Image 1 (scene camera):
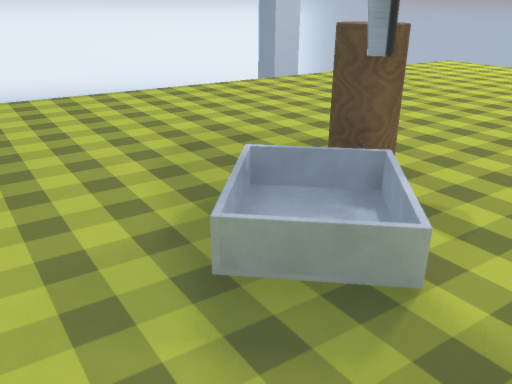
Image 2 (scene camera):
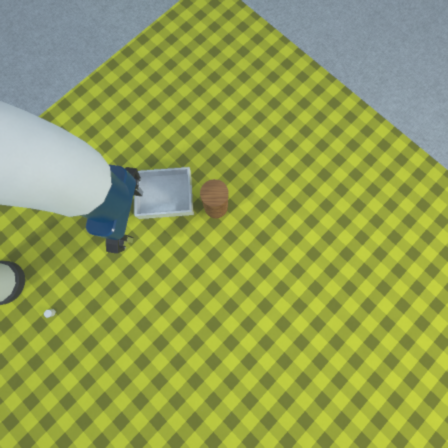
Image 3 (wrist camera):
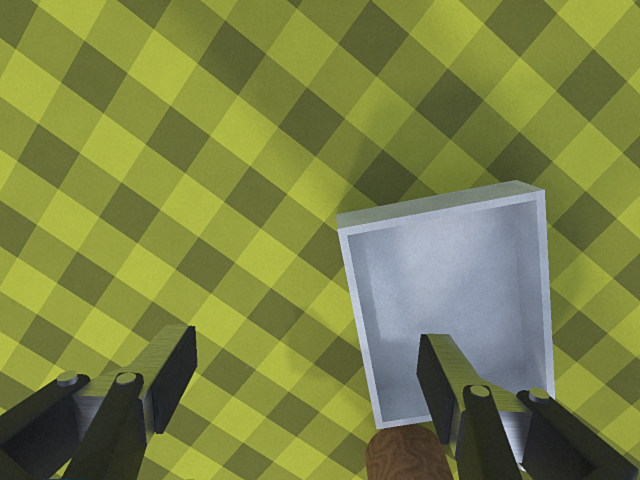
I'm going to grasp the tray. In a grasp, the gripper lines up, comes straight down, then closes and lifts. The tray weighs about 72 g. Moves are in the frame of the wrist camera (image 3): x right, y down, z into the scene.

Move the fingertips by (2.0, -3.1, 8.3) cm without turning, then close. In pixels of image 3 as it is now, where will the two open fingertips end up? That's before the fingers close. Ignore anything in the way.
(278, 249) and (418, 254)

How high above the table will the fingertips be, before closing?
1.1 cm

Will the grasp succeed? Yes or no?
Yes

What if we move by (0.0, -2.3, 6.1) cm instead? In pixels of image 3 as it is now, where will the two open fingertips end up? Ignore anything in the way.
(233, 265) and (388, 271)

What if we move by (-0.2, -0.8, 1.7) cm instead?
(205, 312) and (403, 319)

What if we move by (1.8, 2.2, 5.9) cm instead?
(270, 360) and (426, 366)

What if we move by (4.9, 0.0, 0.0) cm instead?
(341, 346) and (563, 353)
